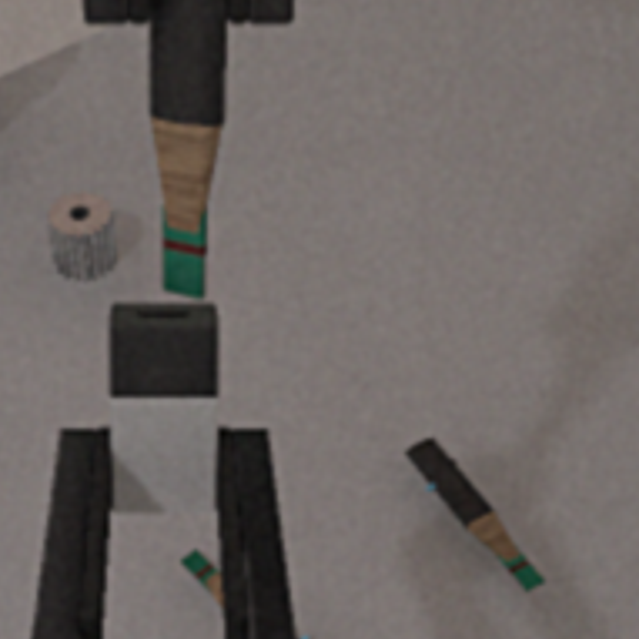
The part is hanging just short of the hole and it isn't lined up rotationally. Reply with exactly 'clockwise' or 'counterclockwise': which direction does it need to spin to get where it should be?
counterclockwise
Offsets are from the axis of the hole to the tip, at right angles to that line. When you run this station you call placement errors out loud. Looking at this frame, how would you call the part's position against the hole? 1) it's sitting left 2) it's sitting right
2
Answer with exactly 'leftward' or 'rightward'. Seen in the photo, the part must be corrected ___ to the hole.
leftward
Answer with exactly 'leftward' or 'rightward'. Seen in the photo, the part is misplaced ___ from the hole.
rightward
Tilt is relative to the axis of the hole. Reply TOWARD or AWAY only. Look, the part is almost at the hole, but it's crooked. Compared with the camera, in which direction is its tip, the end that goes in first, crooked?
AWAY
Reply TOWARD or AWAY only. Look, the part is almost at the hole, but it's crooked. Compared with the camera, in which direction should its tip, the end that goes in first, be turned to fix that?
TOWARD
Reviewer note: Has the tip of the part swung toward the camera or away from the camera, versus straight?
The tip has swung 5.5° away from the camera.
